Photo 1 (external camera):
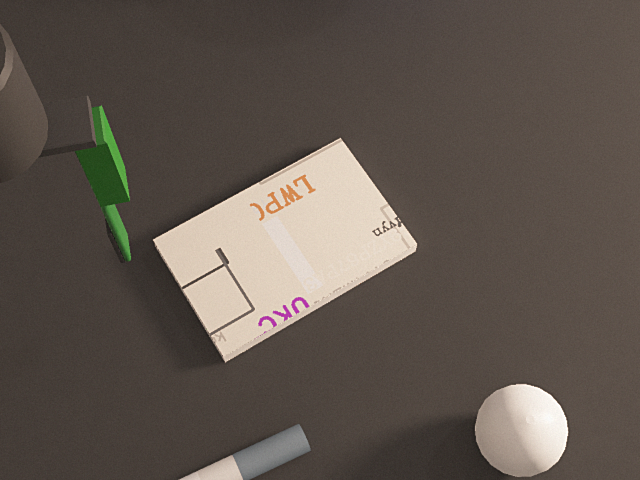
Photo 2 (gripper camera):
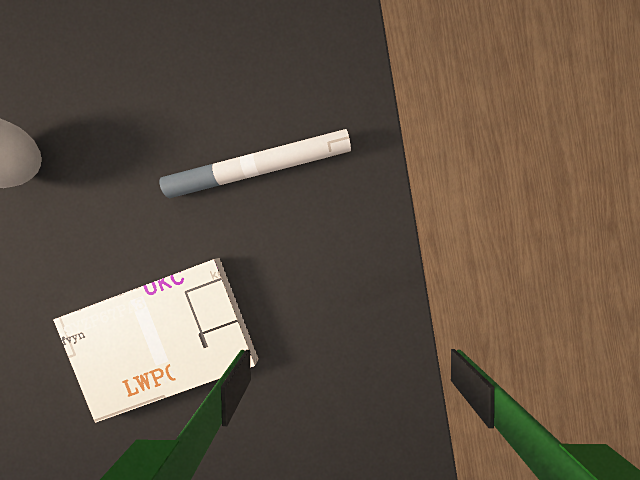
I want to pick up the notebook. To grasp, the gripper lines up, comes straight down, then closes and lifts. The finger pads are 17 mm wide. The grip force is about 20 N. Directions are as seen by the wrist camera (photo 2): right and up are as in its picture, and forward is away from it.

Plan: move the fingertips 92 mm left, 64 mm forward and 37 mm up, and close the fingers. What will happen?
A finger hits the notebook on the way in.
